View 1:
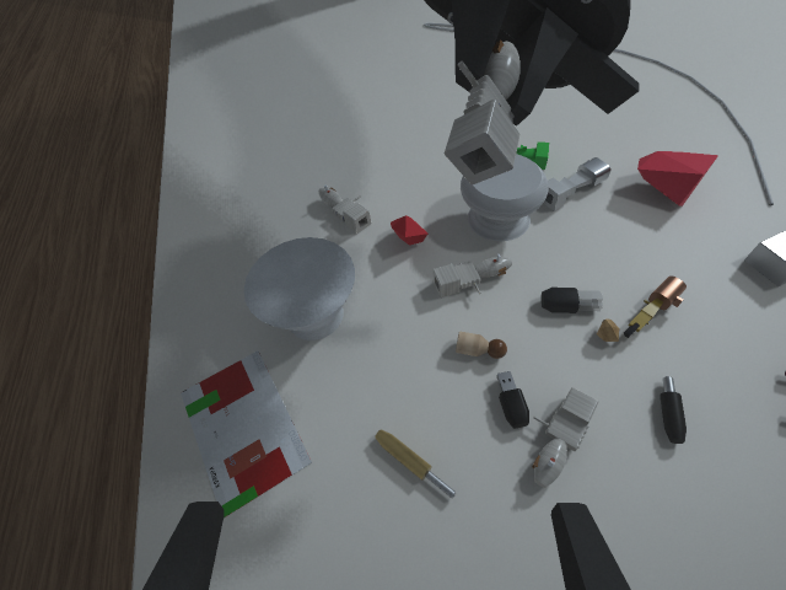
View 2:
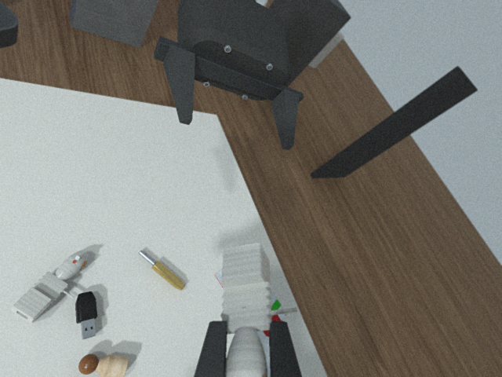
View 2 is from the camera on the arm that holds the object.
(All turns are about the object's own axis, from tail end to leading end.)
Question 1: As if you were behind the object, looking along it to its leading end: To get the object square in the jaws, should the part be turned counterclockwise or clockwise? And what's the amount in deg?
18.1° clockwise
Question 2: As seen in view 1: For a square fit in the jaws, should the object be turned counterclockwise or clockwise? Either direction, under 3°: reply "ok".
counterclockwise
